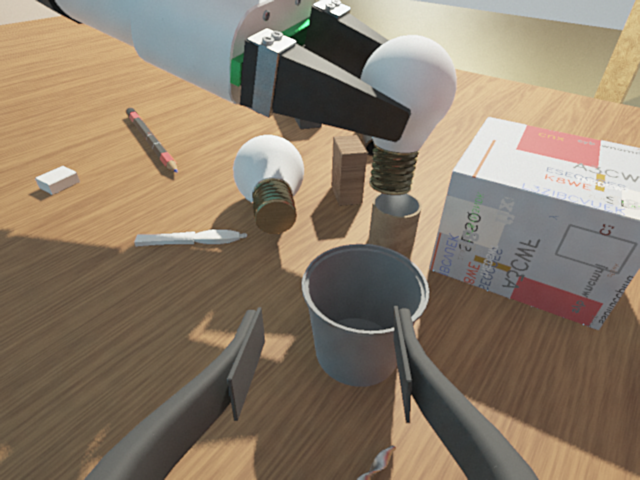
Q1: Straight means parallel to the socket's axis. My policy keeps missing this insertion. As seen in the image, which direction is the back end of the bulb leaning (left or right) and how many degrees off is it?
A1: Right, 2 degrees
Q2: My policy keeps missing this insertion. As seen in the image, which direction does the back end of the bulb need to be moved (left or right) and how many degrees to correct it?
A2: Left, 2 degrees
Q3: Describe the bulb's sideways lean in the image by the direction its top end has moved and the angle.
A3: Right, 2°
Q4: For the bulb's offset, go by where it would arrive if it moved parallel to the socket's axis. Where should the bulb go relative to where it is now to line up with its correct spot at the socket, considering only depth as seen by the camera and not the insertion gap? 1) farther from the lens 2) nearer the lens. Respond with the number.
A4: 1
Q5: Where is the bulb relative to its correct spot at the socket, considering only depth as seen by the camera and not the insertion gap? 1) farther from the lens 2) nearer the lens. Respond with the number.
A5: 2
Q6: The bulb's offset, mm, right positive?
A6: -5.6 mm
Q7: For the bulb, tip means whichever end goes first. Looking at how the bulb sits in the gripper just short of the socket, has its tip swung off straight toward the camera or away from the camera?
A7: Its tip has swung 7° toward the camera.
